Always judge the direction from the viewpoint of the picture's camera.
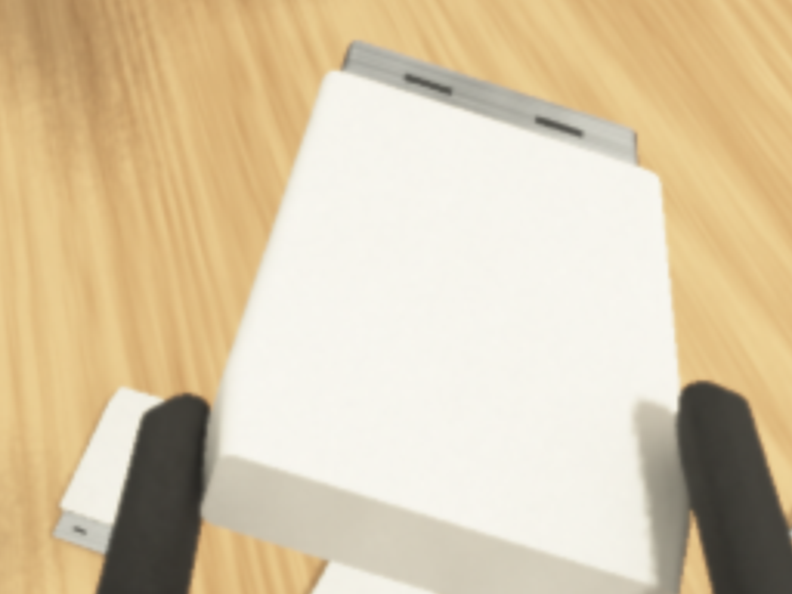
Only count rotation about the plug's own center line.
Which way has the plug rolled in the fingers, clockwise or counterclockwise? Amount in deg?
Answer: clockwise, 18 degrees
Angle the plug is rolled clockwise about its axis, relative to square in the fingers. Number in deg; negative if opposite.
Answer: 18
